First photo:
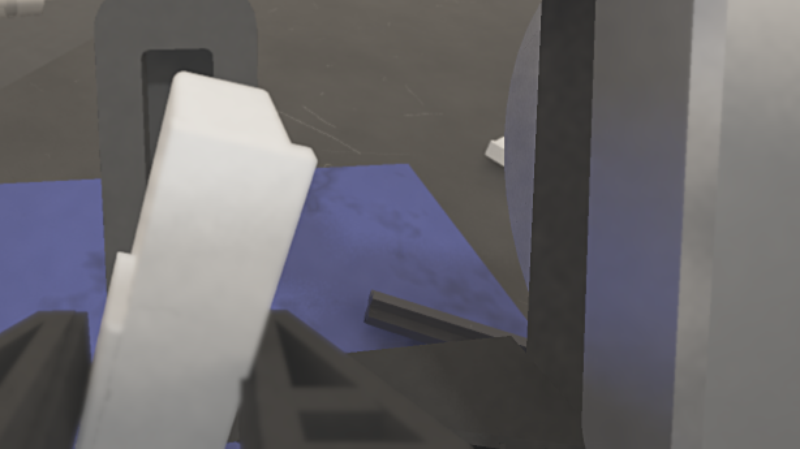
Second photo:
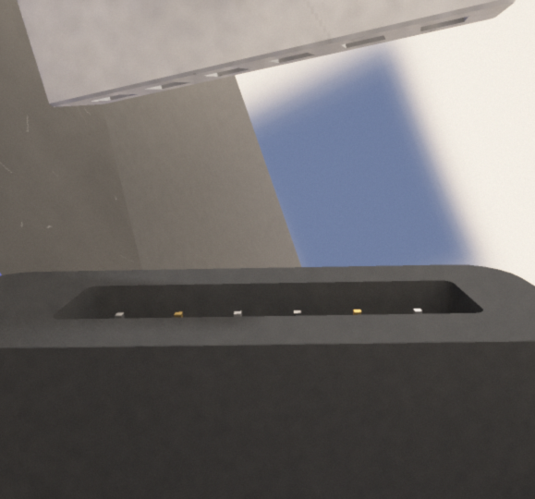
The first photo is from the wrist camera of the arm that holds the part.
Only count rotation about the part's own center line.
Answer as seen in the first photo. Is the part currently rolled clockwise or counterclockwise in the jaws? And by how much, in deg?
15° clockwise

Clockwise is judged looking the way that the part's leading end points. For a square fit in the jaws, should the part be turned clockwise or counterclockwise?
Counterclockwise
